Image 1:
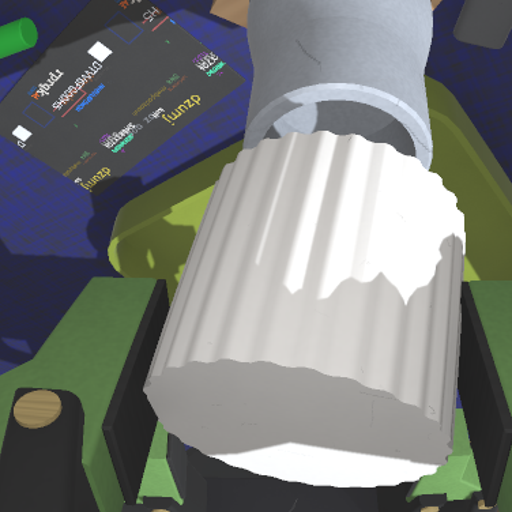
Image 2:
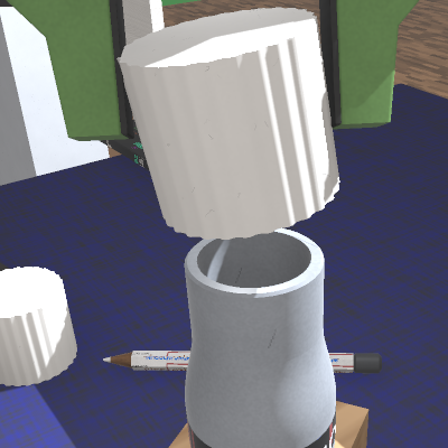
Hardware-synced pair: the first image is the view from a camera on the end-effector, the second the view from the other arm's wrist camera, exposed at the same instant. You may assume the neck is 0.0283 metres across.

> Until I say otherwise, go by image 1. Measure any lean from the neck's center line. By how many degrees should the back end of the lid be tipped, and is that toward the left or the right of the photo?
9°, toward the right.

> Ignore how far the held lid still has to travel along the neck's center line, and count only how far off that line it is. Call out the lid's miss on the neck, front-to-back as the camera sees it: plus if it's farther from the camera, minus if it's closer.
-0.7 mm

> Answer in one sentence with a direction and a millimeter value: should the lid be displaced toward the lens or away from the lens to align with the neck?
It should be displaced 0.7 mm away from the lens.
